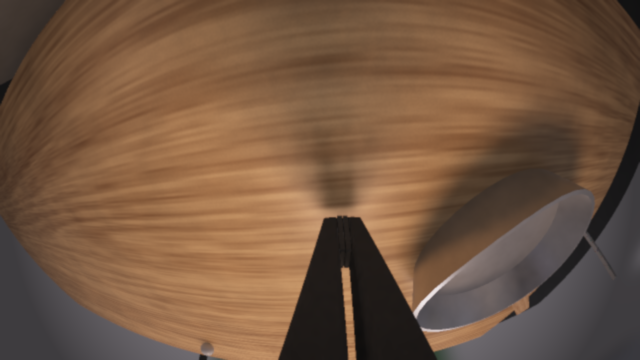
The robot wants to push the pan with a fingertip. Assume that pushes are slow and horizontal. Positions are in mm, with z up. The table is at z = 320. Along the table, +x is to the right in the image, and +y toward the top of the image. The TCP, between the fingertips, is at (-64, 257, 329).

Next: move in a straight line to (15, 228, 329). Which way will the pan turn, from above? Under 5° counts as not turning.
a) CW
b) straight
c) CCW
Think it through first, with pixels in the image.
The push goes from (341, 224) to (457, 250).
In the image, it goes mostly right.
The center of mass is at (502, 259).
The push's line passes through the center of mass.
Pushing right, through the center of mass, slides it with almost no turn.
Answer: b
